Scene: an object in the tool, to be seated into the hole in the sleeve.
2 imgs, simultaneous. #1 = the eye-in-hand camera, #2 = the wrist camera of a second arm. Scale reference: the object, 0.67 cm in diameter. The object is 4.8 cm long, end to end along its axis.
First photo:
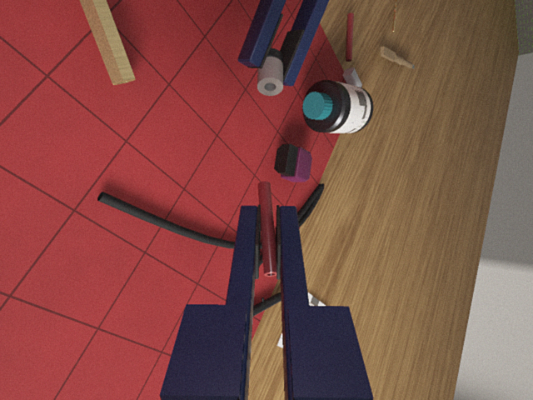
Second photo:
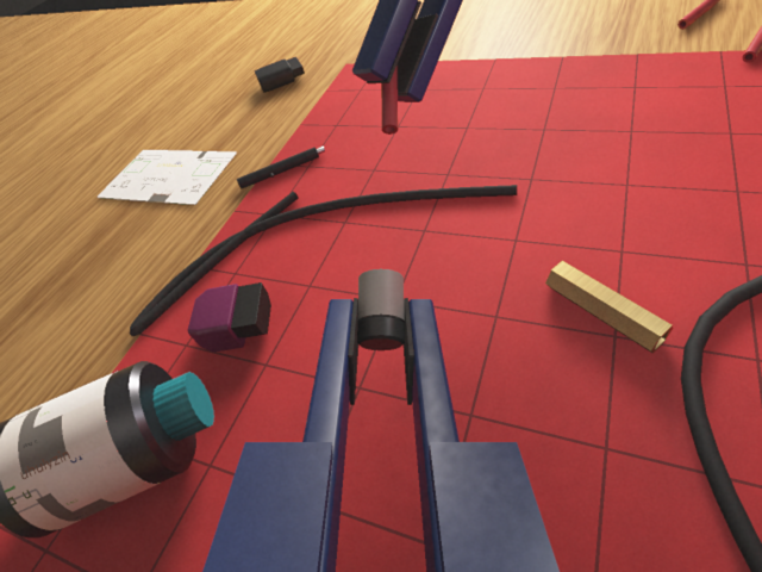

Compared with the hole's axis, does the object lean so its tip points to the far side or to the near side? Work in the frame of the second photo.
far side
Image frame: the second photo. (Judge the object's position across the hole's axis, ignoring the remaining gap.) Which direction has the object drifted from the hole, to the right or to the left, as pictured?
It has drifted to the right.
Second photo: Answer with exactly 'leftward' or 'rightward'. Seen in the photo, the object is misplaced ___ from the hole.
rightward
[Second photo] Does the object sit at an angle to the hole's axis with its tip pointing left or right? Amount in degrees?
0°
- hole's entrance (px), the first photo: (270, 87)
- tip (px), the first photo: (264, 184)
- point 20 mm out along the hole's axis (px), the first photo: (269, 114)
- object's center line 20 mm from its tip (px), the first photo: (266, 219)
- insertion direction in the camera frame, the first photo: [0.01, -0.93, 0.38]
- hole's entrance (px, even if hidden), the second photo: (380, 278)
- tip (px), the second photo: (389, 129)
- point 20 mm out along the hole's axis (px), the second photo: (380, 228)
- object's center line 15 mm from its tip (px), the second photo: (389, 98)
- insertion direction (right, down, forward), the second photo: [0.00, 0.92, -0.40]
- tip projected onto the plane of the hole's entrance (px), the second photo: (391, 278)
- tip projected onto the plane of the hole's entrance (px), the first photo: (265, 84)
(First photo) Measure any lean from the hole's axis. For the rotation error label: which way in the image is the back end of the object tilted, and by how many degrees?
Right, 5°
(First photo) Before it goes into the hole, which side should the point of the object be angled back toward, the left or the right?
It should be angled back toward the right.
